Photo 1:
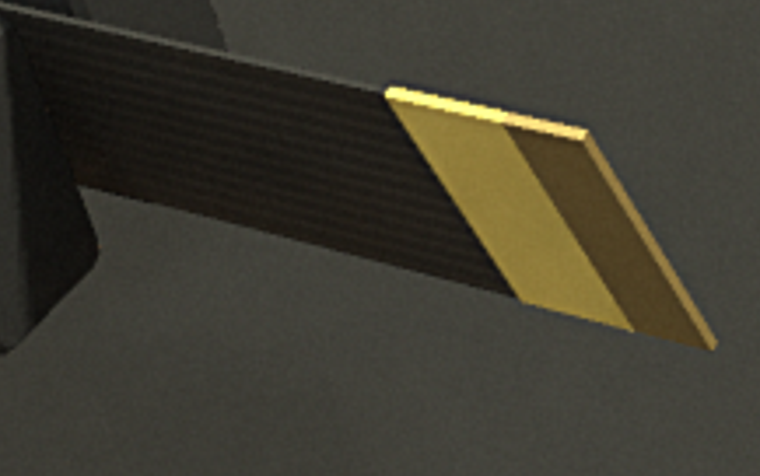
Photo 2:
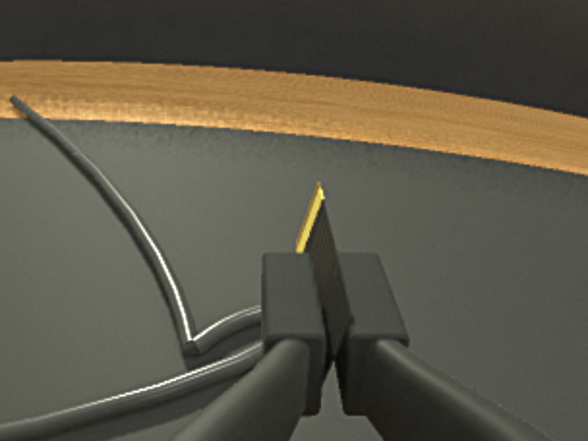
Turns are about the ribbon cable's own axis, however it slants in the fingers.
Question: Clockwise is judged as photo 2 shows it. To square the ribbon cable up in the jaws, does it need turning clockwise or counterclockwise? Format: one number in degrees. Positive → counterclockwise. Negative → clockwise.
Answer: 16
